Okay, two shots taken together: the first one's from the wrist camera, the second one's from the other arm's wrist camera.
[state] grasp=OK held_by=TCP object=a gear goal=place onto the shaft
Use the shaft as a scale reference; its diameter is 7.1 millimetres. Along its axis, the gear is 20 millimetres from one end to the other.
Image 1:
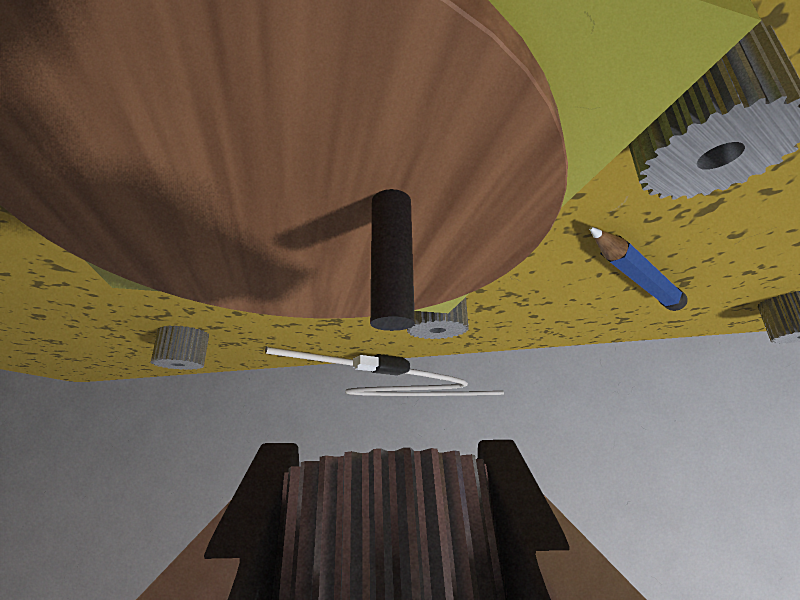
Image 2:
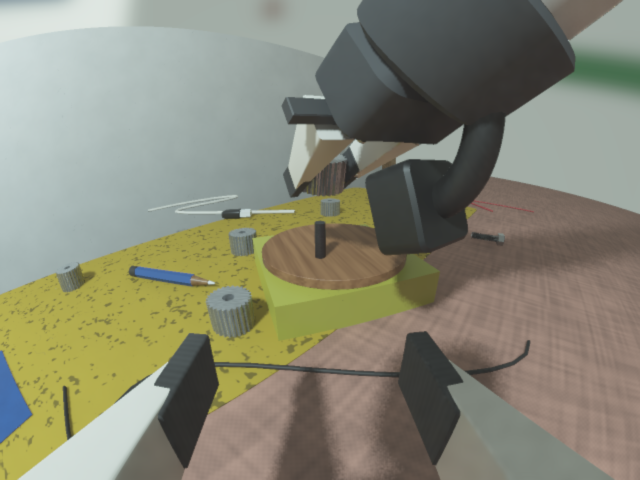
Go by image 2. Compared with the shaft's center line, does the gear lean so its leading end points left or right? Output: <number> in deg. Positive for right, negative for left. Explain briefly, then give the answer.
Leading end at [320, 187]
10 mm back along its center line: [322, 171]
If it were straight, that would be at [320, 171]
The difference has a component of 1.4 px right
At about 1.69 px/mm, that's 1.4 / 1.69 = 0.8 mm
Its rear end leans asin(0.8 / 10) = 5° that way, so its leading end points left
=> -5

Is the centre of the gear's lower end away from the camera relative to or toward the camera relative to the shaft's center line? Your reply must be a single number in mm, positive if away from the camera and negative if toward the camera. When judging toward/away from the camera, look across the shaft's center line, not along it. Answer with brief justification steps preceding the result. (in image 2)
Image 2: leading end at [320, 187], shaft at [319, 222]
Image 1: leading end at [386, 474], shaft at [392, 324]
Let g be the gap along the axis, d the offset away from image 2's camera, and s the offset to the right in image 2
s ≈ 0.9 mm
In image 2 it looks 21.2 mm out along the axis: 0.96 g + 0.3 d = 21.2
In image 1 it looks -1.1 mm across the axis (right is positive): -0.54 d - 0.84 s = -1.1
Solving: g = 21.9 mm, d = 0.6 mm
=> 0.6

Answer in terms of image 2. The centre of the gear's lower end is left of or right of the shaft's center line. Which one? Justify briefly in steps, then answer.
Leading end at [320, 187], shaft at [319, 222]
Gap along the axis ≈ 22.0 mm
Pushed straight on, it lands at [321, 222]
Its miss has a component of 1.4 px right
Scale that way ≈ 1.6 px/mm
Offset = 1.4 / 1.6 = 0.9 mm
=> Right

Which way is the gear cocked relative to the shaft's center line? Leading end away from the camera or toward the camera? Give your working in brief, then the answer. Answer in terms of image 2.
If it were straight, the gear would be seen about 80° from end-on
It's seen about 68° from end-on
Its rear end leans 80 - 68 = 12° toward the camera, so its leading end points away from the camera
=> Away
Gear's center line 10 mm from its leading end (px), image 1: [389, 559]
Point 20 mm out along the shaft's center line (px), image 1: [393, 458]
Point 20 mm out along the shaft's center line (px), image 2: [319, 190]
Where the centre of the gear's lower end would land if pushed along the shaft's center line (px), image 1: [385, 324]
